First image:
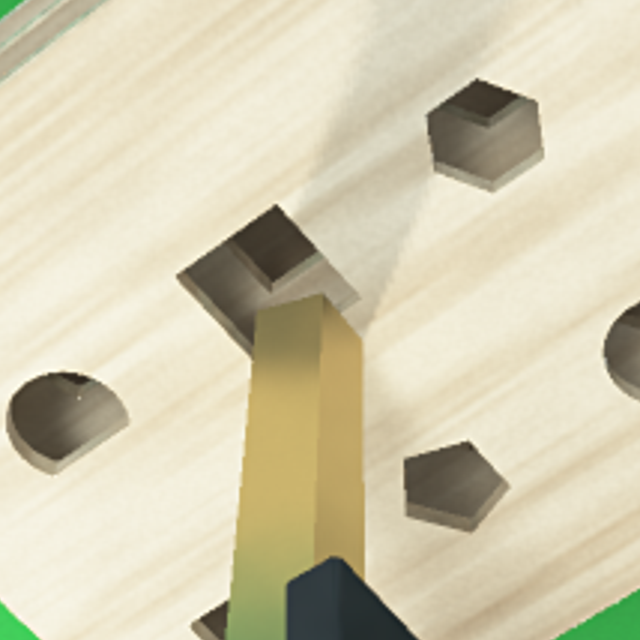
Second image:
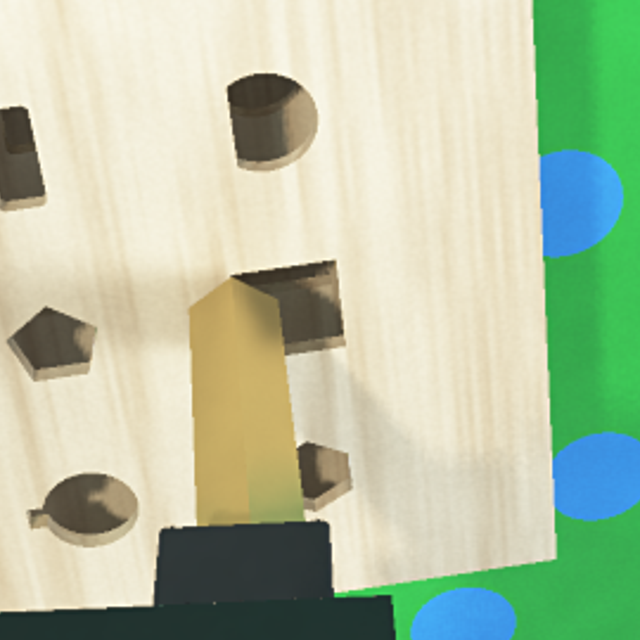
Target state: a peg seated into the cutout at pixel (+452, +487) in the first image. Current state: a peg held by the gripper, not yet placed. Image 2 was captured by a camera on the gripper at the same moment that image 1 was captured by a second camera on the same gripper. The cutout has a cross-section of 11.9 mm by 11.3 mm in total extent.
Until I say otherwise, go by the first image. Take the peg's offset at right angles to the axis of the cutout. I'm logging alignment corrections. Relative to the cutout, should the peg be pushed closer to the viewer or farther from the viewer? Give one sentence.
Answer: It should be pushed farther from the viewer.
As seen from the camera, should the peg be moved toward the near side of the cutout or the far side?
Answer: far
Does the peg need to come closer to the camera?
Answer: No.
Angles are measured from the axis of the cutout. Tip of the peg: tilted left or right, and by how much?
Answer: Left by 2°
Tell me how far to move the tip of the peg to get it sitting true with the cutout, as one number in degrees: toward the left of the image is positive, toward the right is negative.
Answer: -2°
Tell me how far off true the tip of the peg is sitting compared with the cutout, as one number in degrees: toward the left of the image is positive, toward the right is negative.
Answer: 2°
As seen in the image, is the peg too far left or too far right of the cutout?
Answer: Too far left
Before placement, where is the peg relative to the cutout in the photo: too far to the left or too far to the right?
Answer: It's too far to the left.
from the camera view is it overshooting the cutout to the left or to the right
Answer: to the left
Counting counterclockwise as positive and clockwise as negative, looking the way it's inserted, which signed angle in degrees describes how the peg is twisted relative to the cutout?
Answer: -3°
